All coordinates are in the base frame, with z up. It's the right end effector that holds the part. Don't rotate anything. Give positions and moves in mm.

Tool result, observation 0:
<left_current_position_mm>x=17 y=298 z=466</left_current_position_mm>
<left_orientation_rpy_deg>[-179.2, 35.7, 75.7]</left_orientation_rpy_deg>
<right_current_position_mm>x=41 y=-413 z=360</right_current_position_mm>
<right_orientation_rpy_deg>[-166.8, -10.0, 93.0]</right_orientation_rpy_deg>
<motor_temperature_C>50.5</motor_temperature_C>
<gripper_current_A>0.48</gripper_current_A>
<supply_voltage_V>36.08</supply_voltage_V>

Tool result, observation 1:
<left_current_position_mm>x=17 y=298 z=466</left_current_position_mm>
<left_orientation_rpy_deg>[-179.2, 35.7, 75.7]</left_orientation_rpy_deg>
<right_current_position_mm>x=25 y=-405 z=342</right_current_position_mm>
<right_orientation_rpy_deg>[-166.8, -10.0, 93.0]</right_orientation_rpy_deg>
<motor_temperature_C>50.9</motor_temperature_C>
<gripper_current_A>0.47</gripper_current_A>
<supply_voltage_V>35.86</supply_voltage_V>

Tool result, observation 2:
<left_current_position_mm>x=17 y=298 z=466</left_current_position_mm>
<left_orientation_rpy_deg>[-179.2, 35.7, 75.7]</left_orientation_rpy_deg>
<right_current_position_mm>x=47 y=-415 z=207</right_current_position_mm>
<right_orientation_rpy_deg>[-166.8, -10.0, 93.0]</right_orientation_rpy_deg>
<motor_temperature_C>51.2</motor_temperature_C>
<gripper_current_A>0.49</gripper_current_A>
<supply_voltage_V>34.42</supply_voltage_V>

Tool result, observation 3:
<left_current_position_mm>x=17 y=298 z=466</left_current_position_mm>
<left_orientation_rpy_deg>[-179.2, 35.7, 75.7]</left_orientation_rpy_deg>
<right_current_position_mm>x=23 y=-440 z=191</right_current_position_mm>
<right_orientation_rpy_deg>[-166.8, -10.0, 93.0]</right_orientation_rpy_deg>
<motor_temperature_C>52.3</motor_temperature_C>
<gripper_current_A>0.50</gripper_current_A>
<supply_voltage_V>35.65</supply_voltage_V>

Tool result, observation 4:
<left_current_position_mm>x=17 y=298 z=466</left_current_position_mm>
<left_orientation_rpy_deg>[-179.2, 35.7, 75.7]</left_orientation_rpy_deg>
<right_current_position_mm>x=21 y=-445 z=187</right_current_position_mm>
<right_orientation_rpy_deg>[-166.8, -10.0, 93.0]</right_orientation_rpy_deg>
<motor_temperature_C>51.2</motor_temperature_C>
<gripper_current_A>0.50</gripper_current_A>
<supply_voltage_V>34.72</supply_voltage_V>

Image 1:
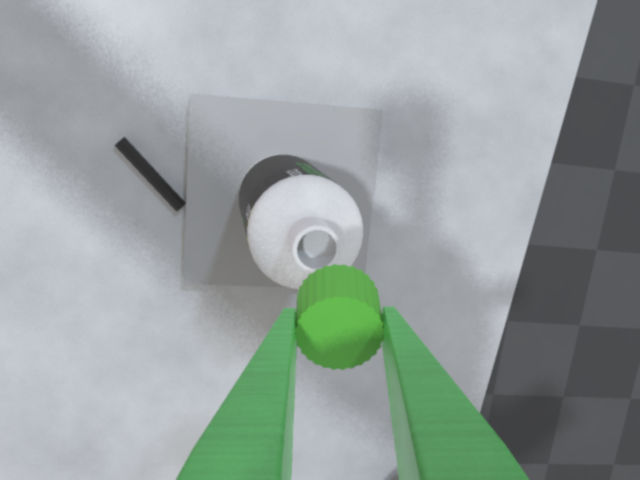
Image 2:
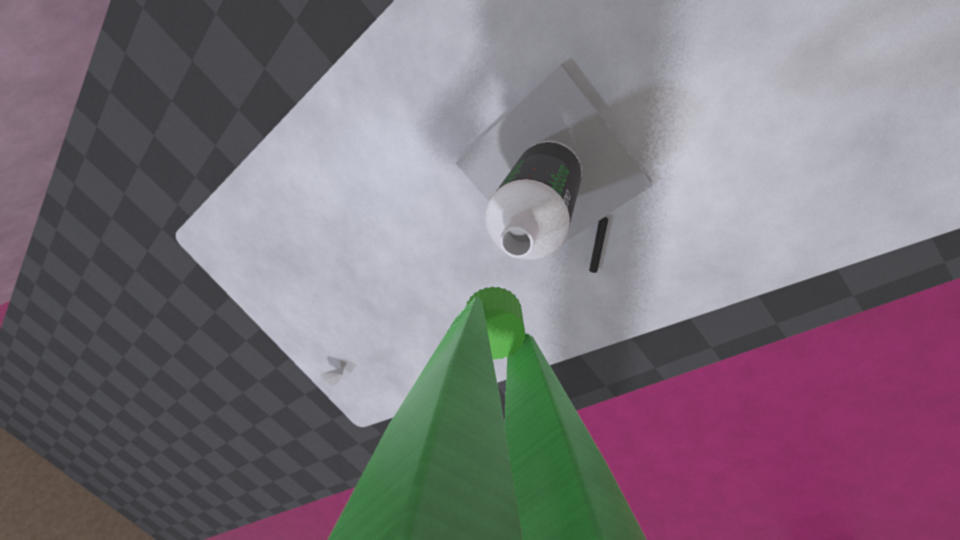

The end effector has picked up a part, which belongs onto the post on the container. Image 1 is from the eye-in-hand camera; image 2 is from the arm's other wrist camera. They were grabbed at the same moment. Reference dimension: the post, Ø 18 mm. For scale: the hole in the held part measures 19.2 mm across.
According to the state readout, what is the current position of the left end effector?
x=17 y=298 z=466

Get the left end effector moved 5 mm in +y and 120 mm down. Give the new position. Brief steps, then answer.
Now at x=17 y=298 z=466
Move by x=0 y=5 z=-120
x: 17 + 0 = 17
y: 298 + 5 = 303
z: 466 - 120 = 346
=> x=17 y=303 z=346
